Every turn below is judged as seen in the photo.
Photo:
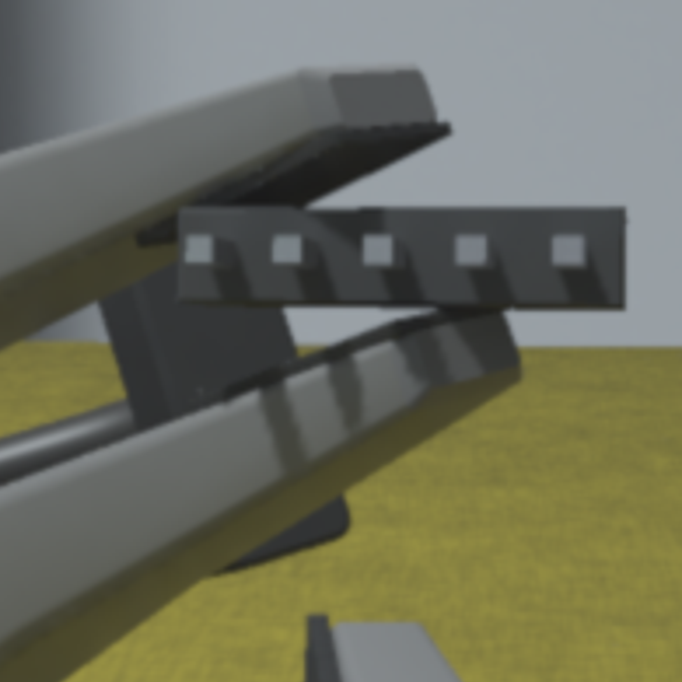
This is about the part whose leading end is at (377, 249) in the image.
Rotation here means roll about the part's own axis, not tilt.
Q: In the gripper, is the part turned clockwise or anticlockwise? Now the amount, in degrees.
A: 20° clockwise

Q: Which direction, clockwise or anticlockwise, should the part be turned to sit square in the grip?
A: Anticlockwise
